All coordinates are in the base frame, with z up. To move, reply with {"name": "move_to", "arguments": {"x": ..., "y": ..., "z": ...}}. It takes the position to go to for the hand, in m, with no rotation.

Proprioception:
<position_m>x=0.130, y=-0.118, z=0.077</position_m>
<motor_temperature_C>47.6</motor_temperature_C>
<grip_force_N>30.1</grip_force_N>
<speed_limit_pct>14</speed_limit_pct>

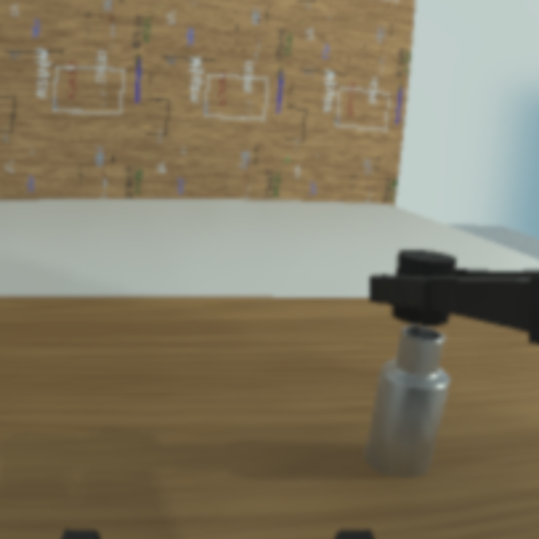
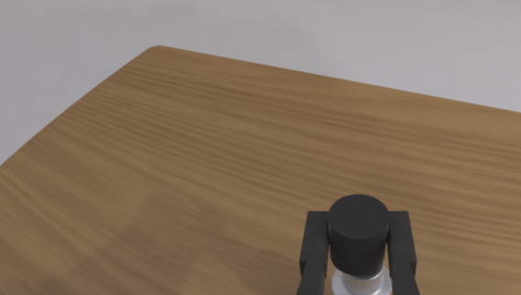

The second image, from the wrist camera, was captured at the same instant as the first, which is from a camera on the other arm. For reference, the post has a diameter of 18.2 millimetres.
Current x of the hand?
0.130
